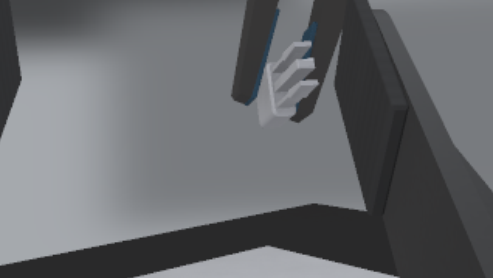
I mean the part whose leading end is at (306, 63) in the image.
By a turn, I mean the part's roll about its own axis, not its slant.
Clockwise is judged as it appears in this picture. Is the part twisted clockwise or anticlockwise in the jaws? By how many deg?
anticlockwise, 22°
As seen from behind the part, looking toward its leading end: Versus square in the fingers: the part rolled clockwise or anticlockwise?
clockwise
